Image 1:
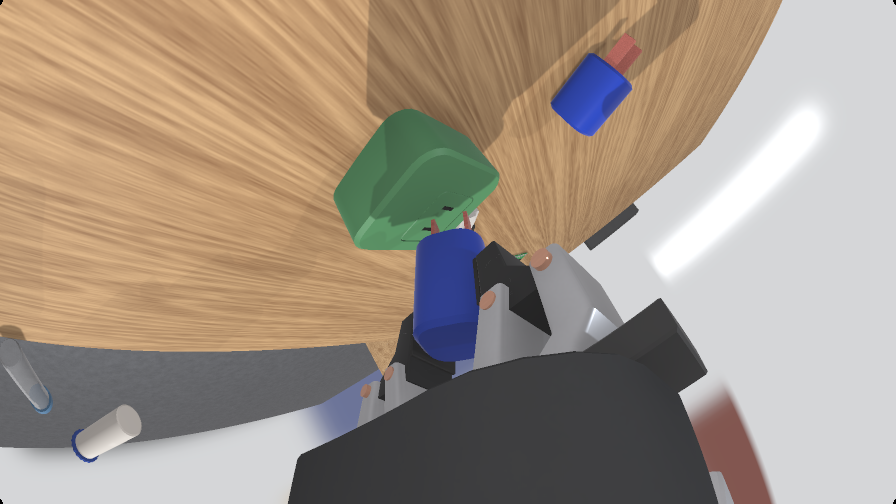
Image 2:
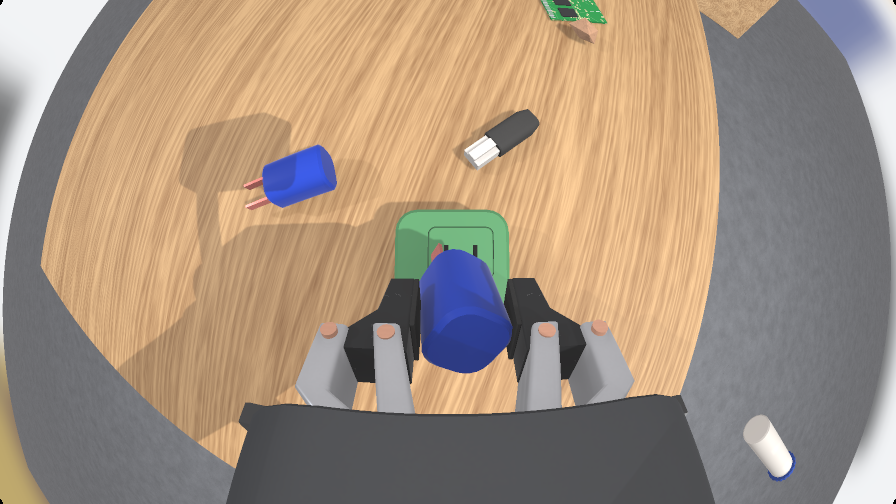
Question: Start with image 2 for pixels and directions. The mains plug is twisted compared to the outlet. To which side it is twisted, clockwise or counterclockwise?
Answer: Clockwise

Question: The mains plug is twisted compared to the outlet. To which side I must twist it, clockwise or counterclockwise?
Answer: Counterclockwise

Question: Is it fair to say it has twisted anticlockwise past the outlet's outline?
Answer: No

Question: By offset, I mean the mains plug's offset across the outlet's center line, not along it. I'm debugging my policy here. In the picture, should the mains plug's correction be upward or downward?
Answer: Upward

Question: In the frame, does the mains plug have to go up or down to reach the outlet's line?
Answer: It has to go up in the frame.

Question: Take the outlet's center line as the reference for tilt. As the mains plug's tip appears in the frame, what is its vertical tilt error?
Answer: Tip tilted up

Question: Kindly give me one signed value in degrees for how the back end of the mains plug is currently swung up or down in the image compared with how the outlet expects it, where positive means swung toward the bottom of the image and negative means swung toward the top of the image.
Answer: +34°

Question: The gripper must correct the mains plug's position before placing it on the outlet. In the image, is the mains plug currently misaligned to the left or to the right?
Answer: To the left

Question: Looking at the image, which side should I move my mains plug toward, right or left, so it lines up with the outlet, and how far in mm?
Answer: Right, 5 mm

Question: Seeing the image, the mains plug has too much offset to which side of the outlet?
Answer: The left

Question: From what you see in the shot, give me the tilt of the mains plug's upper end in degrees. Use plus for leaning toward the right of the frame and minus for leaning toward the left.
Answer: 6°

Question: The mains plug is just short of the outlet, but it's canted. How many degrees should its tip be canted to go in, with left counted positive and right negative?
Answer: -6°

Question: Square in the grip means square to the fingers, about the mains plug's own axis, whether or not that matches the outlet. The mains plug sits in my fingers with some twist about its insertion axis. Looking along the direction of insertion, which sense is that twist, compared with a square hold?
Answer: Clockwise

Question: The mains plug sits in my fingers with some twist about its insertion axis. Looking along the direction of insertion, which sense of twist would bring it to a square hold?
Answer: Counterclockwise

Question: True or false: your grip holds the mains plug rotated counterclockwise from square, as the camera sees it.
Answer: False
